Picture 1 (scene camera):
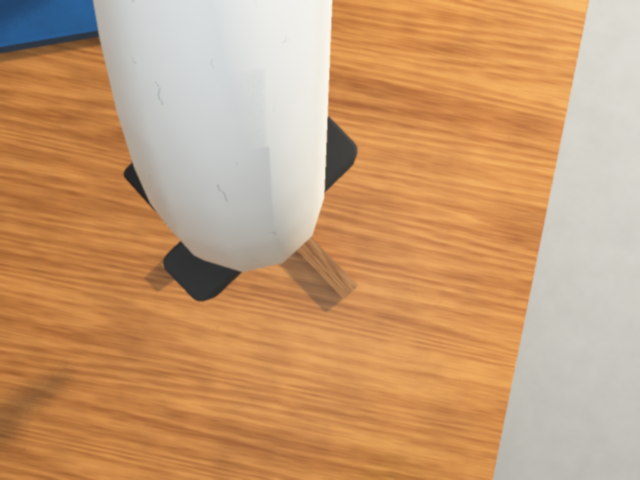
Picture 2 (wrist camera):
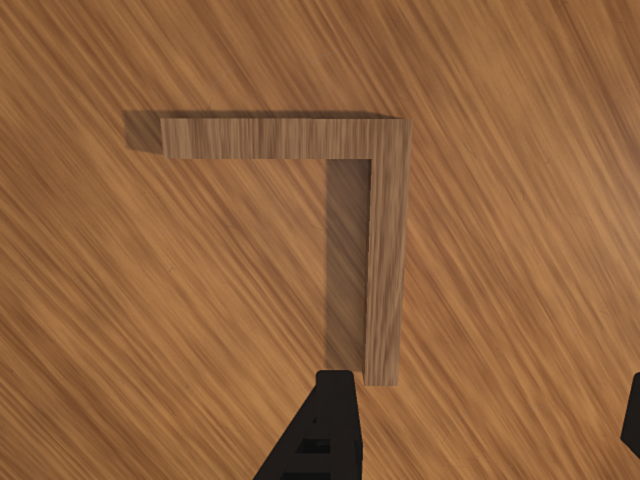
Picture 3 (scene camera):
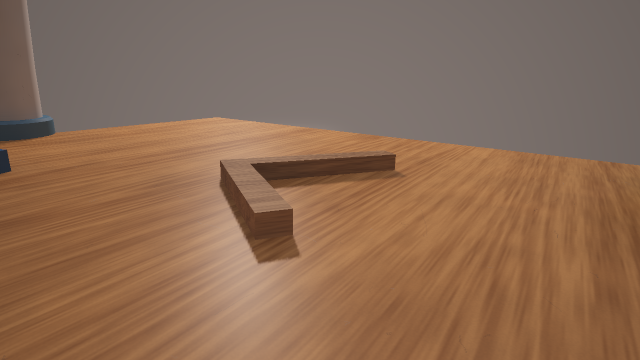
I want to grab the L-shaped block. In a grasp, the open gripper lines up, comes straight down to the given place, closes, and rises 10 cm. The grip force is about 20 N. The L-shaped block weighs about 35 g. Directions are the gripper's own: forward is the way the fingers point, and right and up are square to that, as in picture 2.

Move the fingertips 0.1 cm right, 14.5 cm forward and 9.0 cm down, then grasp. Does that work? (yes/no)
yes
